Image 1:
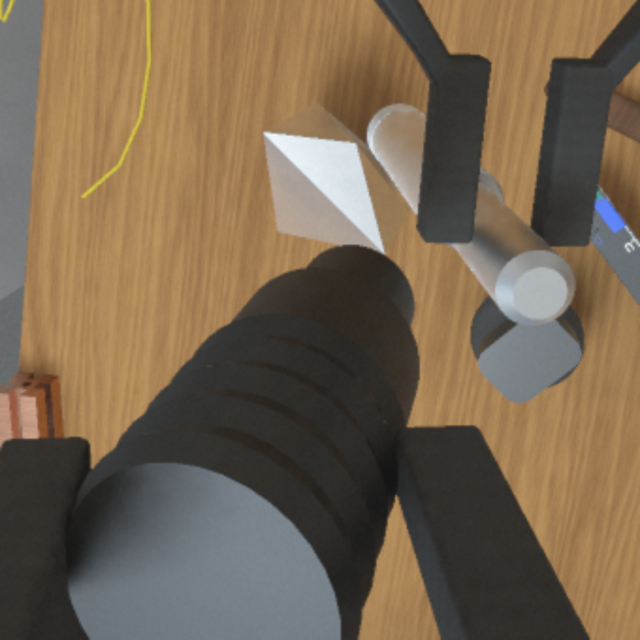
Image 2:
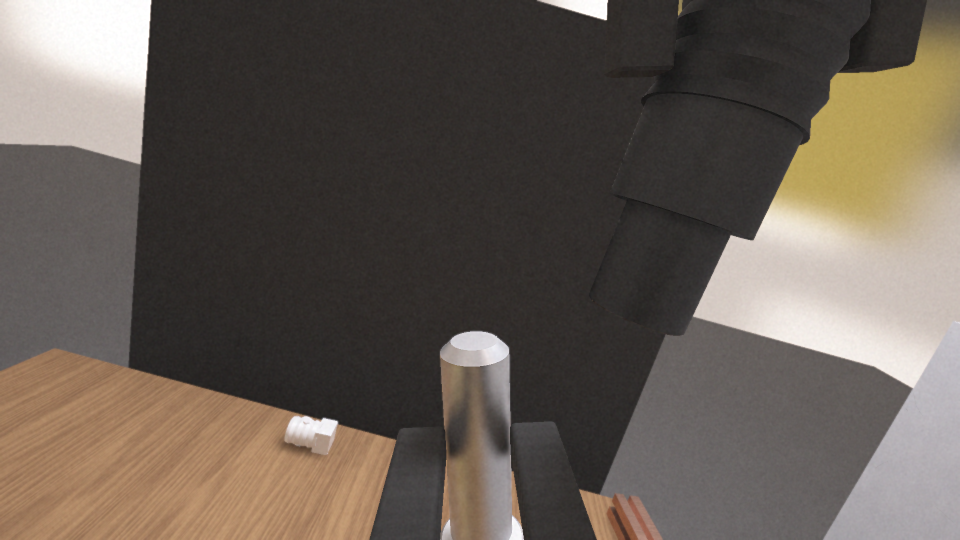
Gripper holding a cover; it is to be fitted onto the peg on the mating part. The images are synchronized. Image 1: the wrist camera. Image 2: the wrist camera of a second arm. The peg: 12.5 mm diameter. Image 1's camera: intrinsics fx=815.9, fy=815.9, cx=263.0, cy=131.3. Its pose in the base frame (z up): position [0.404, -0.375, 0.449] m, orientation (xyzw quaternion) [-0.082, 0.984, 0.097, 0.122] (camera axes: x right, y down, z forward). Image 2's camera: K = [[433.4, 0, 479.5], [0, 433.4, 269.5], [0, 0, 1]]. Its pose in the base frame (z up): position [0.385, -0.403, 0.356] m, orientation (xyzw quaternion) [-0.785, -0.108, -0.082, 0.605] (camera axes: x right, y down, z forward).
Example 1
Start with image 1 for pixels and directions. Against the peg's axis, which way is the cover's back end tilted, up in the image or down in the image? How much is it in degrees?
0°

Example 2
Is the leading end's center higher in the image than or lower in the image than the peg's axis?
higher

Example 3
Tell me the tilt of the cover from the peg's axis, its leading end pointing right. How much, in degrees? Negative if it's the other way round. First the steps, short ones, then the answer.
Leading end at (355, 300)
50 mm back along its center line: (238, 518)
If it were straight, that would be at (439, 542)
The difference has a component of 197.2 px left
At about 11.35 px/mm, that's 197.2 / 11.35 = 17.4 mm
Its back end leans asin(17.4 / 50) = 20° that way, so its leading end points right
So: 20
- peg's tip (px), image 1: (540, 293)
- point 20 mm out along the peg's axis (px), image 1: (597, 357)
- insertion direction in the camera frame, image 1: [-0.03, -0.22, 0.98]
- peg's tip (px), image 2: (474, 340)
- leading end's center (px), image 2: (634, 313)
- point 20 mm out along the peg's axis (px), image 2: (469, 229)
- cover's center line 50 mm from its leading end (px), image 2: (763, 19)
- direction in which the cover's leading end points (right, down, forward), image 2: [-0.32, 0.92, 0.22]
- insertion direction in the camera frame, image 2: [0.03, 0.97, 0.24]
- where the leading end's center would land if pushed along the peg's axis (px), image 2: (633, 333)
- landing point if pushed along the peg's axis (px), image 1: (352, 289)

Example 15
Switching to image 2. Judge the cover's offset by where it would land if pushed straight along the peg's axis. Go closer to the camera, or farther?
Closer.

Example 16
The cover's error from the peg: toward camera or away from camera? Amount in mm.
Away from camera, 5.7 mm.
